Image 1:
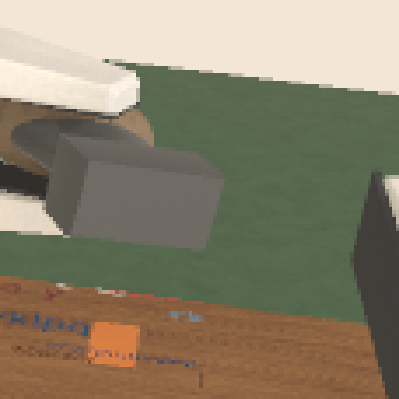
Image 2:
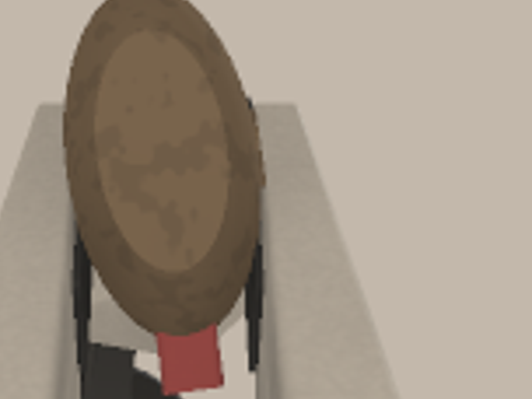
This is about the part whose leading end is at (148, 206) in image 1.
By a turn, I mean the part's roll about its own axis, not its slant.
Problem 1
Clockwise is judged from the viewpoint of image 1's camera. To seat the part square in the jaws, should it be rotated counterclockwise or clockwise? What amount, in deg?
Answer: 8° counterclockwise
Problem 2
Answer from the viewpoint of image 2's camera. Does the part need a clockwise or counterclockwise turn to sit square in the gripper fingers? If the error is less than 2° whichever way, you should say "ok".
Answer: Clockwise
